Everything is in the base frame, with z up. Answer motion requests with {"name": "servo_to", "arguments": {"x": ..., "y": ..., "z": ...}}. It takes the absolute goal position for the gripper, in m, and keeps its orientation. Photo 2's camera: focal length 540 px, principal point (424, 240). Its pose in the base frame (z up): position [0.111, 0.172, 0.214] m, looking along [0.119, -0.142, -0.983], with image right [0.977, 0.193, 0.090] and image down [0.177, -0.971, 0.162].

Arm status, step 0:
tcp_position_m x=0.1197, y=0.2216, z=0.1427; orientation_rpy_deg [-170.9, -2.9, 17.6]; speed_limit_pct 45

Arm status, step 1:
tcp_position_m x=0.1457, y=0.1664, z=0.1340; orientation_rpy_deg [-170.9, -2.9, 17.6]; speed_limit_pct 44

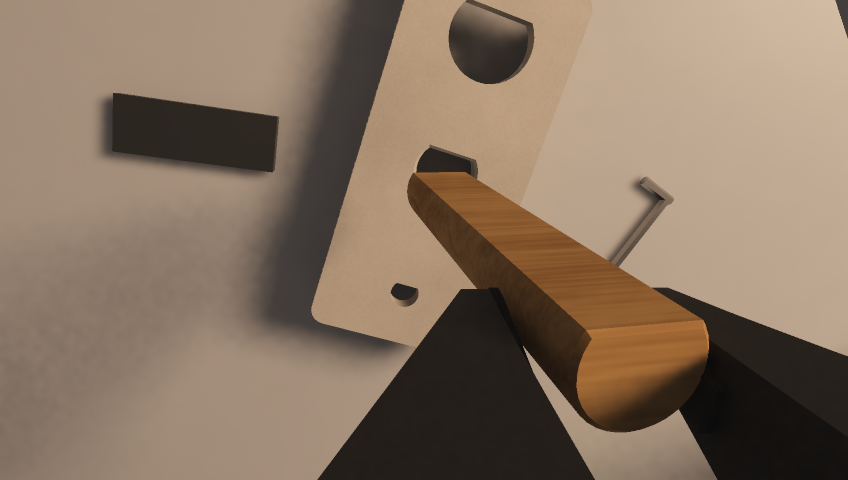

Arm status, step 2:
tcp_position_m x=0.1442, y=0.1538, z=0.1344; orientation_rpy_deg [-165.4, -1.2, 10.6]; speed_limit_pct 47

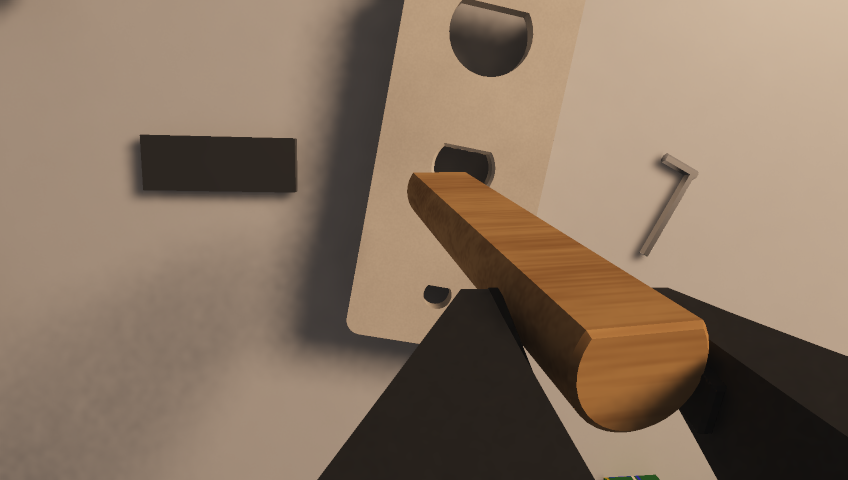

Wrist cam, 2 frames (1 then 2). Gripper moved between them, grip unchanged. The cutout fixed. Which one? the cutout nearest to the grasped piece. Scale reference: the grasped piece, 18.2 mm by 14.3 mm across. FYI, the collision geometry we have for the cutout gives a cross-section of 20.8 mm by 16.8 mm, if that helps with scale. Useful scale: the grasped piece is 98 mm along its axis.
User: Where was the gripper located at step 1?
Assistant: x=0.1457, y=0.1664, z=0.1340
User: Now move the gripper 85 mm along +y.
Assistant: {"name": "servo_to", "arguments": {"x": 0.1442, "y": 0.2388, "z": 0.1344}}
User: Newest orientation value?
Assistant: [-165.4, -1.2, 10.6]
